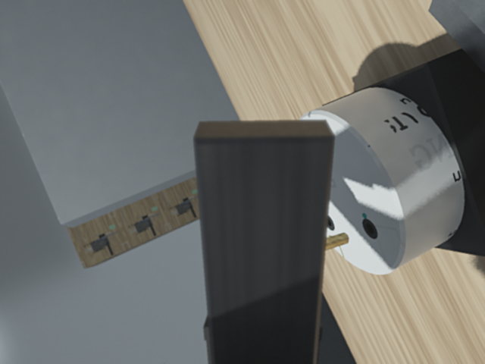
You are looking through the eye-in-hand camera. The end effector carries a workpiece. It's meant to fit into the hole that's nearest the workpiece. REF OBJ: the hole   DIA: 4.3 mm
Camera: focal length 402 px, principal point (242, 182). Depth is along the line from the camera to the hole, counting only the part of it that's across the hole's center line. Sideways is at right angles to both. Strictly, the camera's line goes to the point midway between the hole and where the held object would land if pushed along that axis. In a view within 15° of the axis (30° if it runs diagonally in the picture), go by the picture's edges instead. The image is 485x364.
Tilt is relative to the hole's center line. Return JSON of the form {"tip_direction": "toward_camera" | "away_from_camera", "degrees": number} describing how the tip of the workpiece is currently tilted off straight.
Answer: {"tip_direction": "away_from_camera", "degrees": 8}

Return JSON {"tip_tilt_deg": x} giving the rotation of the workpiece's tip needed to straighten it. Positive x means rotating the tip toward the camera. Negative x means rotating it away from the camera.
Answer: {"tip_tilt_deg": 8}

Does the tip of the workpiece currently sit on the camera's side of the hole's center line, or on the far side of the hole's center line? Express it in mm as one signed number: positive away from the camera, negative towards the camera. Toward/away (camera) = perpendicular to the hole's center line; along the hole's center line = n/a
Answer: -0.6

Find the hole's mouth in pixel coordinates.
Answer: (369, 228)

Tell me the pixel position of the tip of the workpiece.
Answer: (346, 237)

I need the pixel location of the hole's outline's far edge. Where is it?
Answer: (367, 230)

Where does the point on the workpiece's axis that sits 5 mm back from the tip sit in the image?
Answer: (334, 241)

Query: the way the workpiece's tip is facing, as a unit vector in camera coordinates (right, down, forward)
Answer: [0.91, -0.20, 0.37]

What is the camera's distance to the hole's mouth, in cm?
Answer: 14.5 cm

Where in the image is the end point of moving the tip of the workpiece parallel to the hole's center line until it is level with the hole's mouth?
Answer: (369, 225)

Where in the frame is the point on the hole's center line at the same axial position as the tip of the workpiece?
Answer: (347, 240)

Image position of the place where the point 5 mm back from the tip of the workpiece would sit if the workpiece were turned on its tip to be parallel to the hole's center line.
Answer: (334, 244)
